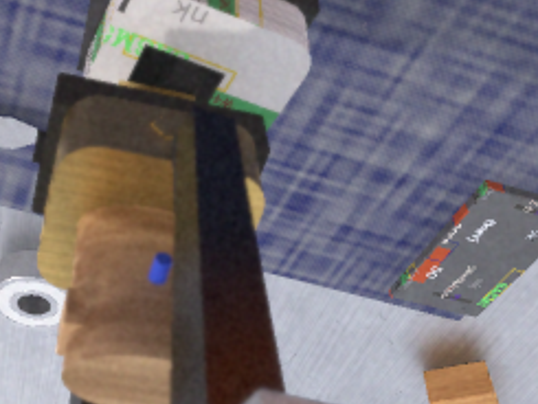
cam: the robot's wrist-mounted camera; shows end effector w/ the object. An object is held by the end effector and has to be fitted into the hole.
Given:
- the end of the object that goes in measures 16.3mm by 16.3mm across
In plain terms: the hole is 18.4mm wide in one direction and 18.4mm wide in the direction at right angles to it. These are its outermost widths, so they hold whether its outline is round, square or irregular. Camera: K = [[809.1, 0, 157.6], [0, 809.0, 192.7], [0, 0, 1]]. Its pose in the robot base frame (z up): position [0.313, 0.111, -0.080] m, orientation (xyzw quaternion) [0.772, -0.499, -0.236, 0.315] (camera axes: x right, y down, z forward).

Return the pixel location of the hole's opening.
(168, 90)

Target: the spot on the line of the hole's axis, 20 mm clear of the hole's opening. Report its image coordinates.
(164, 151)

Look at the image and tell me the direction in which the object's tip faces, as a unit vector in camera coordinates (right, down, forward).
[-0.01, -0.62, 0.79]

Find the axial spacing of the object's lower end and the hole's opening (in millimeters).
10.2 mm

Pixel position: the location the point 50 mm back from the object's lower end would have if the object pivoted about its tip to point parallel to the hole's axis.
(131, 307)

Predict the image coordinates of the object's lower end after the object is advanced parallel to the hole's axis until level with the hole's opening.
(150, 87)

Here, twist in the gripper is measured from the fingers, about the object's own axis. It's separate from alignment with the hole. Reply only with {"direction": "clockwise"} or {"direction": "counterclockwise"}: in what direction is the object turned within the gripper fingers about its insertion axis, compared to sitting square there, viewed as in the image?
{"direction": "counterclockwise"}

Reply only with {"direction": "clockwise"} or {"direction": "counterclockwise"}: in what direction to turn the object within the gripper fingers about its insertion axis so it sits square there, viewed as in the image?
{"direction": "clockwise"}

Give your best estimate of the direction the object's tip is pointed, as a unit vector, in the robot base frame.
[-0.15, 0.00, -0.99]

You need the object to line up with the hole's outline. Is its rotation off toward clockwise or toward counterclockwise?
It's off toward counterclockwise.

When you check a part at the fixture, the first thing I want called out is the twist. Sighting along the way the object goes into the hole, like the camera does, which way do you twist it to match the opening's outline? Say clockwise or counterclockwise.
clockwise

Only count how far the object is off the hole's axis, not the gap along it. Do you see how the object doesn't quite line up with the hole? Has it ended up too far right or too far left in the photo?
It's ended up too far left.

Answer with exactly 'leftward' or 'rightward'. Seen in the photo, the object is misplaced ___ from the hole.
leftward

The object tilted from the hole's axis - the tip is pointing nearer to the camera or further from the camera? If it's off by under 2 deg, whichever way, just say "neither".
Further

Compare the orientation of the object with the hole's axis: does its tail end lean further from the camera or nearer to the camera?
Nearer

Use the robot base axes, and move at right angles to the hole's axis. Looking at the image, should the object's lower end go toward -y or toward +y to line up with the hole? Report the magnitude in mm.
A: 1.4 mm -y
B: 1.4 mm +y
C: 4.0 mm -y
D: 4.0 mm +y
C

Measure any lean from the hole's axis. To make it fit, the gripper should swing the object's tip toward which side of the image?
Right

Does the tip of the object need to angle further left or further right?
Further right

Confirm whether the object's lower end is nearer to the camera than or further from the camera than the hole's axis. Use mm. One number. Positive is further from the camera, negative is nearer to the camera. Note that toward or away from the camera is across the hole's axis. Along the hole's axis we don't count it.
-0.4

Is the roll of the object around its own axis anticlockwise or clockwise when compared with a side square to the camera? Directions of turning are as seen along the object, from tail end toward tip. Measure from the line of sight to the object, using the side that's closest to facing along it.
Clockwise

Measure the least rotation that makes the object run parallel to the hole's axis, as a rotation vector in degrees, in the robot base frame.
[0, -9, 0]

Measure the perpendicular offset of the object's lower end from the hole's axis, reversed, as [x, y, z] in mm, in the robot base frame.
[1.0, -4.0, 0.0]
